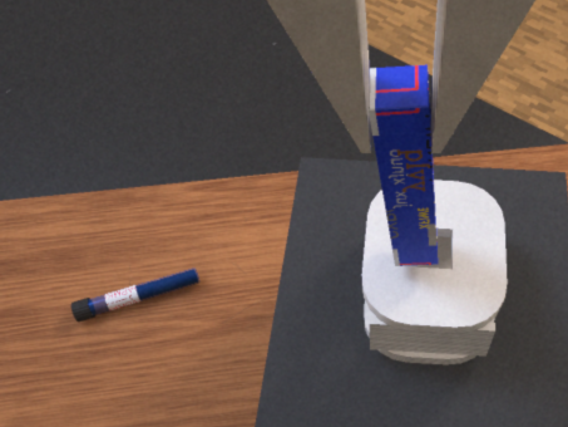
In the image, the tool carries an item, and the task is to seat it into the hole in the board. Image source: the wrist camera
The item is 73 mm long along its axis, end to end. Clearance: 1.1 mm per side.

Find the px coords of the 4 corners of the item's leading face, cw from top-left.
(395, 230), (436, 229), (438, 264), (395, 266)

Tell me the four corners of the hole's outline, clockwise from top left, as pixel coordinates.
(406, 226), (453, 229), (452, 269), (404, 266)

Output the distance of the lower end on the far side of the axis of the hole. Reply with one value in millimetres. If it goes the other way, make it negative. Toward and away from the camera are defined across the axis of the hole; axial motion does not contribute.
-4.5

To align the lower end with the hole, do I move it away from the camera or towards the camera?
away

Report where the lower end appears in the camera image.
(416, 247)

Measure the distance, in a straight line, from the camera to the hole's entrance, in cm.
22.2 cm

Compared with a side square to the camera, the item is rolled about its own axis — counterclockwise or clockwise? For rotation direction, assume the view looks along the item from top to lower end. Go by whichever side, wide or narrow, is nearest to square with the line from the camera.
clockwise

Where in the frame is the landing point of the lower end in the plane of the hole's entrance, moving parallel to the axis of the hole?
(415, 256)

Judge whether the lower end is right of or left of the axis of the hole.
left

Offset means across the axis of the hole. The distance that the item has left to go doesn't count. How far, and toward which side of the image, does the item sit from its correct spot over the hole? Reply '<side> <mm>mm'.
left 4.5mm

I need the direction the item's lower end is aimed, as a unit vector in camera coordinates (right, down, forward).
[0.08, 0.53, 0.85]

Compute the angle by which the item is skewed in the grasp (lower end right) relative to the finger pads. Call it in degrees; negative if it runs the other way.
5

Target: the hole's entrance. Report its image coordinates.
(429, 247)

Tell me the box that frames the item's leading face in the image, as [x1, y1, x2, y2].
[395, 229, 438, 266]

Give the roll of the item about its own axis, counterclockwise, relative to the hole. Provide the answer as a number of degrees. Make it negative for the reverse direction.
3

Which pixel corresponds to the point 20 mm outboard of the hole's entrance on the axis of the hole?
(433, 214)
